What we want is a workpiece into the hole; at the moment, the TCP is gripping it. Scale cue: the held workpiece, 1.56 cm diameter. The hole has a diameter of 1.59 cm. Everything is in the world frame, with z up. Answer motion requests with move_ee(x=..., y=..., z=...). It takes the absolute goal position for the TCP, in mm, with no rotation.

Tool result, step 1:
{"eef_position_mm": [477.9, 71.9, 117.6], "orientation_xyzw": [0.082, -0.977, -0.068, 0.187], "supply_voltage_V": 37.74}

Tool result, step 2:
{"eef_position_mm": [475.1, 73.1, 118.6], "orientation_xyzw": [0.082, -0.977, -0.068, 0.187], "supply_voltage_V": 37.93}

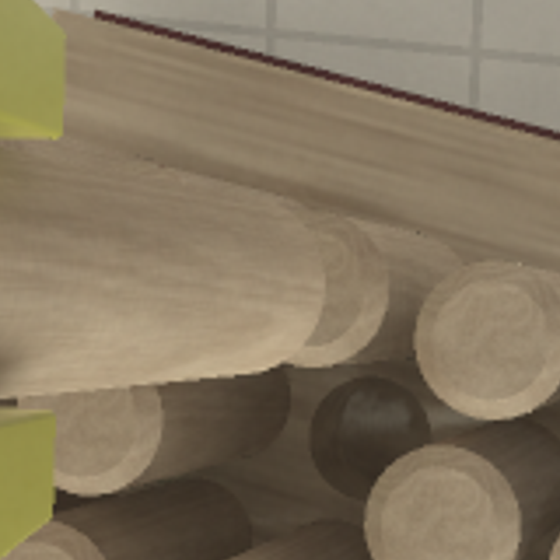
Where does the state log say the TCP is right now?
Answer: [475.1, 73.1, 118.6]
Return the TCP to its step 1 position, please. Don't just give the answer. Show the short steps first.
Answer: Now at [475.1, 73.1, 118.6]
Move by [2.8, -1.2, -1.0]
x: 475.1 + 2.8 = 477.9
y: 73.1 - 1.2 = 71.9
z: 118.6 - 1.0 = 117.6
Final answer: move_ee(x=477.9, y=71.9, z=117.6)
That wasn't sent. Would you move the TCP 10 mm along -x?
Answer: move_ee(x=465.1, y=73.1, z=118.6)
